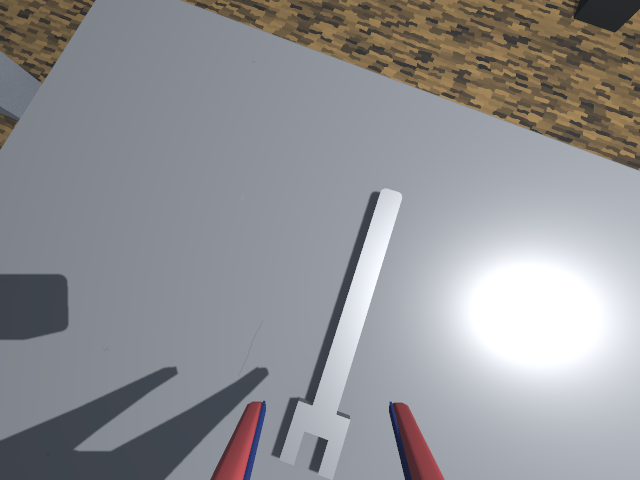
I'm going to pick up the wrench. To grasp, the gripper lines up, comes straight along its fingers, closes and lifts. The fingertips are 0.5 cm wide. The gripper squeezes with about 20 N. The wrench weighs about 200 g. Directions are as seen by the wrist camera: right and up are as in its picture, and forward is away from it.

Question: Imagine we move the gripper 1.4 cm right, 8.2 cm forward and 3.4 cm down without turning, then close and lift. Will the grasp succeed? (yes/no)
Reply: no

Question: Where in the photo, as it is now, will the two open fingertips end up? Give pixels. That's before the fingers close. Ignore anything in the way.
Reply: (309, 398) and (386, 399)

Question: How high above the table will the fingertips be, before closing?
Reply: 0.5 cm
